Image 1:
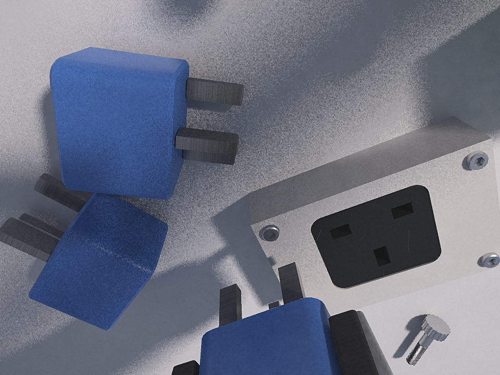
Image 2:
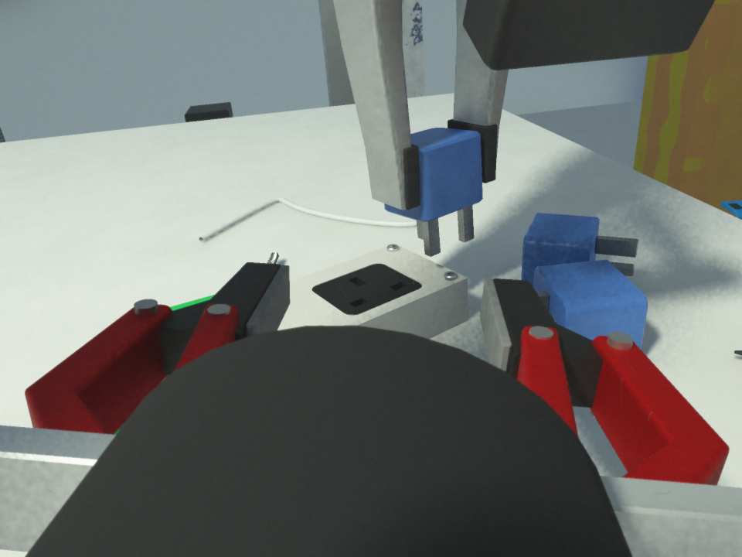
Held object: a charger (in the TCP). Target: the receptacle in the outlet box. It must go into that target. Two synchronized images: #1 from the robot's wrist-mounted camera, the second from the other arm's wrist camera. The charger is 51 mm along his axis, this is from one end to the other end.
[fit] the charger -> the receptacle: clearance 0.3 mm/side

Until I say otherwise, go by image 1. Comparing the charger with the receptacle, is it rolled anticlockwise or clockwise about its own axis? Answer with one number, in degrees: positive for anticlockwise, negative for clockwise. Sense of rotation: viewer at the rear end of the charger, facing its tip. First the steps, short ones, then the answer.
Across its tip, its midline runs from [234, 308] to [306, 282]
Matched to the receptacle, that would run from [233, 307] to [306, 283]
So it's rolled about 2° anticlockwise
So: 2
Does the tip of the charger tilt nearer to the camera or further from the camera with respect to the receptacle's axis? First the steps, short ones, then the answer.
If it were straight, the charger would be seen about 46° from end-on
It's seen about 48° from end-on
Its rear end leans 48 - 46 = 2° further from the camera, so its tip points nearer to the camera
So: nearer
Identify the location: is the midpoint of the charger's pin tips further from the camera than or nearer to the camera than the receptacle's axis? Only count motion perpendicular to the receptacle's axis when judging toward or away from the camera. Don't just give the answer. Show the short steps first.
Image 1: tip at [269, 295], receptacle at [377, 241]
Image 2: tip at [436, 242], receptacle at [366, 286]
Let g be the gap along the axis, d the offset away from image 1's camera, and s the offset to the right in image 1
s ≈ -42.5 mm
In image 1 it looks 1.6 mm out along the axis: 0.67 g + 0.72 d + 0.17 s = 1.6
In image 2 it looks 18.4 mm out along the axis: 0.89 g + 0.41 d - 0.21 s = 18.4
Solving: g = 8.8 mm, d = 4.1 mm
So: further
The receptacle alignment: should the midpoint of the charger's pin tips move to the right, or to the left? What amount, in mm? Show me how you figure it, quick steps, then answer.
Tip at [269, 295], receptacle at [377, 241]
Gap along the axis ≈ 8.7 mm
Pushed straight in, it lands at [268, 278]
Its miss has a component of 115.4 px to the left
Scale that way ≈ 2.72 px/mm
Offset = 115.4 / 2.72 = 42.4 mm
So: 42.4 mm right
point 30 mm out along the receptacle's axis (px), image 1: [412, 306]
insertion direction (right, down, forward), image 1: [-0.01, -0.47, 0.88]
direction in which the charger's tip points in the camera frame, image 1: [-0.05, -0.50, 0.86]
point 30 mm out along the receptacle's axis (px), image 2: [361, 225]
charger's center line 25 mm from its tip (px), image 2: [432, 193]
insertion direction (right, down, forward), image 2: [0.08, 0.89, 0.45]
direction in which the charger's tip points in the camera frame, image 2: [0.12, 0.90, 0.42]
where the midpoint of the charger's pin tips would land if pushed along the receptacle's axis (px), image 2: [436, 258]
